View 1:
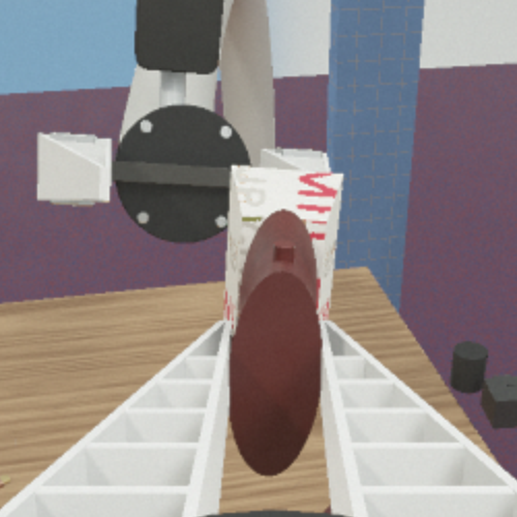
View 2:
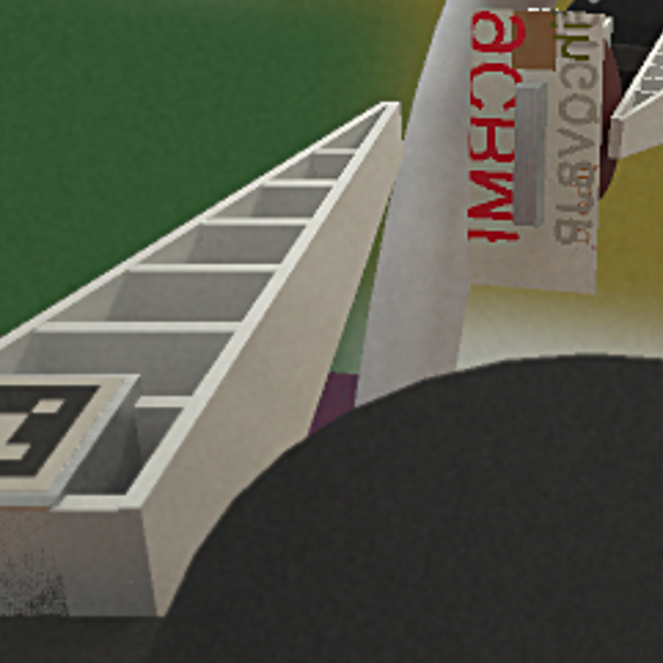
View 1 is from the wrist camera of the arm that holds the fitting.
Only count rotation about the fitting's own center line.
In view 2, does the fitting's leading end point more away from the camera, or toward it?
Toward
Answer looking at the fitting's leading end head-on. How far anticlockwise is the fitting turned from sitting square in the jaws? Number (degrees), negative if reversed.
+4
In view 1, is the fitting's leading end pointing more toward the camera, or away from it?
Away
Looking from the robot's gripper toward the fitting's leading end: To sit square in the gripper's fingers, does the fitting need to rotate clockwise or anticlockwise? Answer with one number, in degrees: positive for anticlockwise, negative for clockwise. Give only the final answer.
+4
